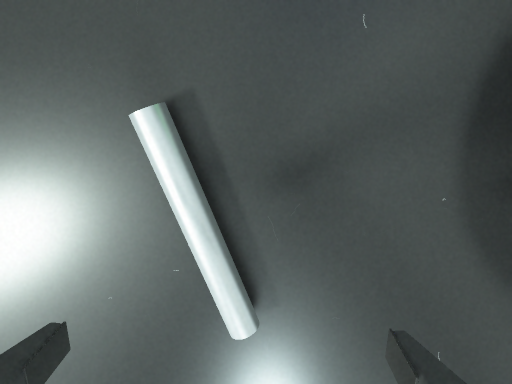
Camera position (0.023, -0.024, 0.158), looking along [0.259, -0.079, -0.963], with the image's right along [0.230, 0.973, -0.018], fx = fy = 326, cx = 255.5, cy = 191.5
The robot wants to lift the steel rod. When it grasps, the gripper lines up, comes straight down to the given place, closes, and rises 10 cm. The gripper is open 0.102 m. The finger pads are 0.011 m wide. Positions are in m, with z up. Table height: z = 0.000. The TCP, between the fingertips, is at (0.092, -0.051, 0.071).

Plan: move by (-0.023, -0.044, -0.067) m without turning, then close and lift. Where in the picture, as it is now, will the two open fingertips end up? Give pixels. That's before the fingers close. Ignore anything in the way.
(46, 223) and (245, 227)

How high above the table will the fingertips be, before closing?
0.004 m

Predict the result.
It's held firmly, and lifts cleanly.

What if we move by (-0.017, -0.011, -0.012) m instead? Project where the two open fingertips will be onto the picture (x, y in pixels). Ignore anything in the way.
(40, 276) and (335, 282)

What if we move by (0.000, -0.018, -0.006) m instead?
(31, 331) and (327, 338)
